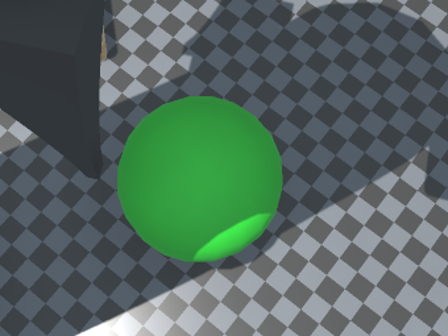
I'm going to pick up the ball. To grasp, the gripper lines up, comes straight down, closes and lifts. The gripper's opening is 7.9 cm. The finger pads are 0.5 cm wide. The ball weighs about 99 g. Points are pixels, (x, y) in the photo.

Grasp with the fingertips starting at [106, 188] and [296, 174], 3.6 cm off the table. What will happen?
It's held firmly, and lifts cleanly.
